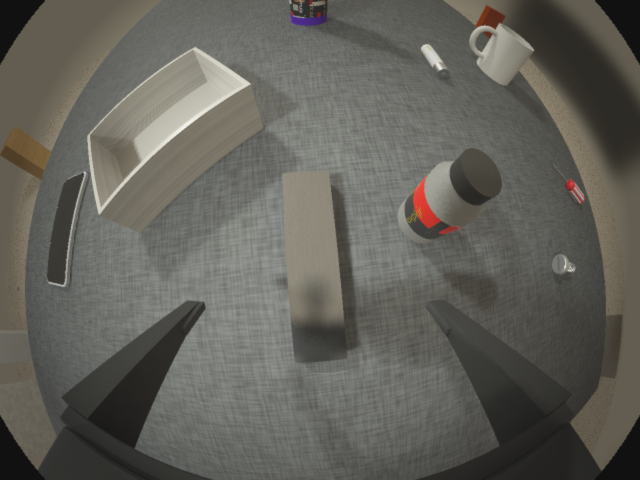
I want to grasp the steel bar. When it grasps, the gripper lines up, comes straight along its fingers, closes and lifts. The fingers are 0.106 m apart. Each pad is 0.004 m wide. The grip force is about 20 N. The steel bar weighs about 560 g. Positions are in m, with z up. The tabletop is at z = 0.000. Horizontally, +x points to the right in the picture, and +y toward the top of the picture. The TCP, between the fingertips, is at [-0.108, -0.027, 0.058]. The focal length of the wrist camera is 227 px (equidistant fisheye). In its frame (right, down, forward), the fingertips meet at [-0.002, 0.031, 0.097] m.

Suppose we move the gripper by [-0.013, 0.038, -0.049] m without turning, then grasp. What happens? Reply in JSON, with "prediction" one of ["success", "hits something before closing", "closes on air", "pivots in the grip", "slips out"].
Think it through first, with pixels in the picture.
Open fingertips: [224, 246] and [374, 246]
Their height above the table: 0.009 m
Way in: clear.
The fingers overlap it by 0.010 m from their tips.
Width at the pads: 0.033 m
Once gripped, the pads press on it about 5° from head-on.
Weight: about 560 g
Center of mass: [312, 263]
The pads can hold that.
Answer: {"prediction": "success"}

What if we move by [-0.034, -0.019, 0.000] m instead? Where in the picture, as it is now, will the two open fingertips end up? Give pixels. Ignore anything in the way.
[154, 331] and [358, 348]

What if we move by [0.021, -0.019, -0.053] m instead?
[269, 329] and [418, 324]
